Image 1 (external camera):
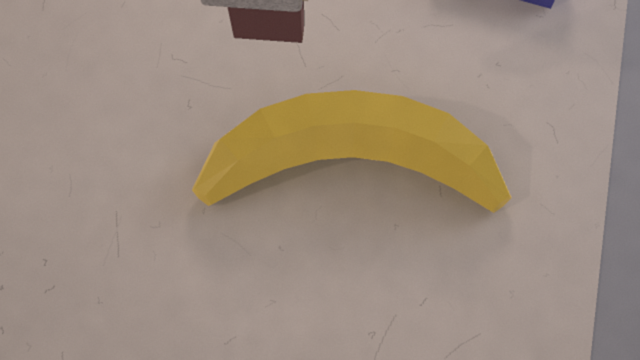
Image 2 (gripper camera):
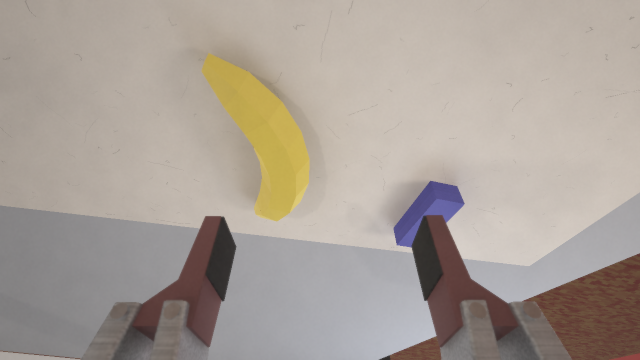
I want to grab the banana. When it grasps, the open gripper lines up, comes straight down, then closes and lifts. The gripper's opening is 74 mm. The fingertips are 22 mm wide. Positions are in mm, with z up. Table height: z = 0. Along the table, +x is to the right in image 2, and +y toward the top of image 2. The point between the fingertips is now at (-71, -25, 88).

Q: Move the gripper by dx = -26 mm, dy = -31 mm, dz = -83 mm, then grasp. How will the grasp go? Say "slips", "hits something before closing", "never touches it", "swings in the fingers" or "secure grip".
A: secure grip

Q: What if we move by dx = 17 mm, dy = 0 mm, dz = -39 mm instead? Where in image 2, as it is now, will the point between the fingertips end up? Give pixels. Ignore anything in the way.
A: (357, 163)

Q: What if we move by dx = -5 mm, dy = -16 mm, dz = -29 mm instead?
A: (312, 202)
